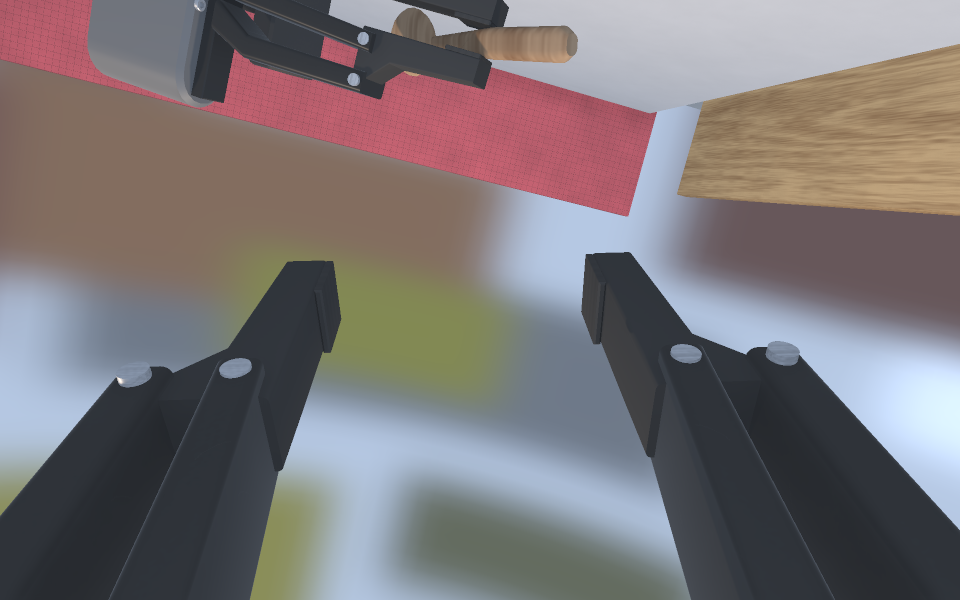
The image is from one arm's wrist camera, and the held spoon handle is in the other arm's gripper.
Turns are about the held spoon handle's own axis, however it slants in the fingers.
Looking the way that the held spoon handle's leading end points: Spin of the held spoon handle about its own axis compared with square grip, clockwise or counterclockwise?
Clockwise
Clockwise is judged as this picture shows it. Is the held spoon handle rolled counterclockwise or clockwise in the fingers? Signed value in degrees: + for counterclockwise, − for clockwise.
18
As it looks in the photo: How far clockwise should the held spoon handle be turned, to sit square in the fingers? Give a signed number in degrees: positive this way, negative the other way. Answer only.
18
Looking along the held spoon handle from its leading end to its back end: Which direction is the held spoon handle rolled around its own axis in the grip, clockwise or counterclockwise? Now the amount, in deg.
Counterclockwise, 18°
